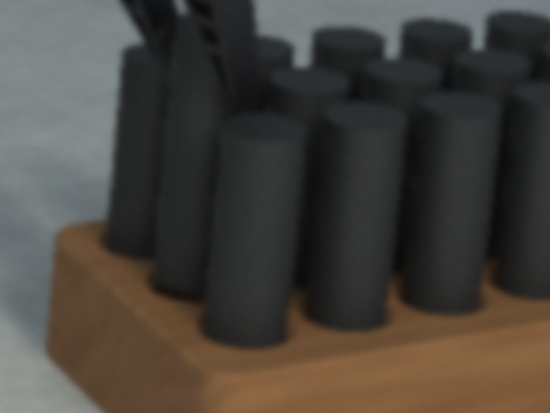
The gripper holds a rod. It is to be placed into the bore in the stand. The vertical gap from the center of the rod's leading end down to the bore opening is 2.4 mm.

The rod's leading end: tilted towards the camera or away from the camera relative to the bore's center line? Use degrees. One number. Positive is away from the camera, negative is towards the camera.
0
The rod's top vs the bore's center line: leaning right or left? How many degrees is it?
0°
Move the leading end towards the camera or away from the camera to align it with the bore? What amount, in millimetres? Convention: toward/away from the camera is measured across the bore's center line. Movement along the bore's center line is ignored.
Unclear from this view: probably between 7 mm towards and 3 mm away. A closer look or another angle would help.
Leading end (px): (193, 275)
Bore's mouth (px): (193, 283)
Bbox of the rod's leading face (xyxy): [153, 259, 233, 291]
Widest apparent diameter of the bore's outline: 81 px
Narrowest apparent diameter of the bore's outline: 32 px
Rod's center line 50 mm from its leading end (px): (210, 90)
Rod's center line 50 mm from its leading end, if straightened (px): (210, 90)
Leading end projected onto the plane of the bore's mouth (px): (192, 284)
